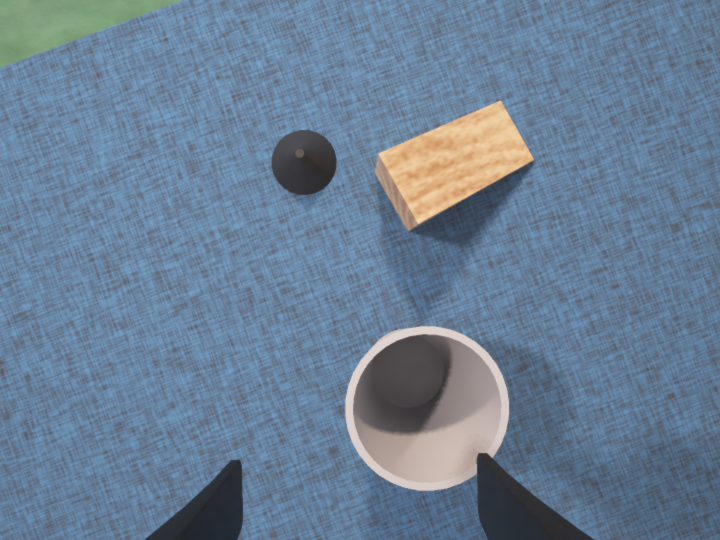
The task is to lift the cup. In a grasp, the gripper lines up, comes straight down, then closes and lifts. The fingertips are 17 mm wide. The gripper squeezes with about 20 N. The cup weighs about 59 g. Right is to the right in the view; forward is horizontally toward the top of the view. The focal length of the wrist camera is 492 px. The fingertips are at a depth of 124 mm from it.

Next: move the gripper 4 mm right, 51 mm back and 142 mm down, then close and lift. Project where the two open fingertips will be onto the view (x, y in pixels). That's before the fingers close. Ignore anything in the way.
(310, 468) and (419, 465)

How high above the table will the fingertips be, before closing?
43 mm

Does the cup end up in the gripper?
No.

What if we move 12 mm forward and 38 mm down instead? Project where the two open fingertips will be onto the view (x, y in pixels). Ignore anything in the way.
(269, 403) and (448, 398)
